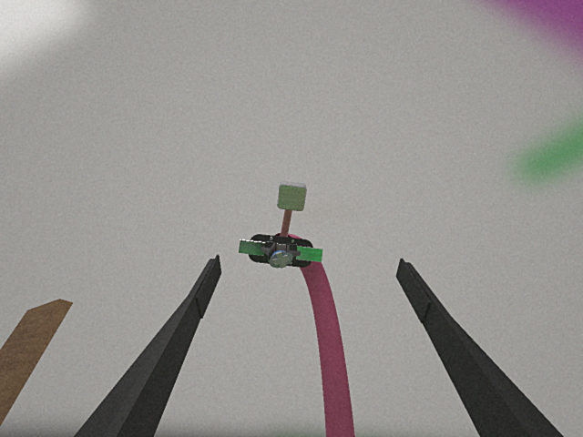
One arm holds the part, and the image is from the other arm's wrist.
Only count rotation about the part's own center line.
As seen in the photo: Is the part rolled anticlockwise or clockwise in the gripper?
anticlockwise
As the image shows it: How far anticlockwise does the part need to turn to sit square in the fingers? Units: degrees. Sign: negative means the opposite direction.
-25
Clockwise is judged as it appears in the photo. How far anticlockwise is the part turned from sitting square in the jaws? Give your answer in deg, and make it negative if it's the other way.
25
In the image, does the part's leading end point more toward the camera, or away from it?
toward
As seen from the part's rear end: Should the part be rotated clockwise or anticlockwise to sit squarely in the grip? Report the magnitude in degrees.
anticlockwise, 25 degrees
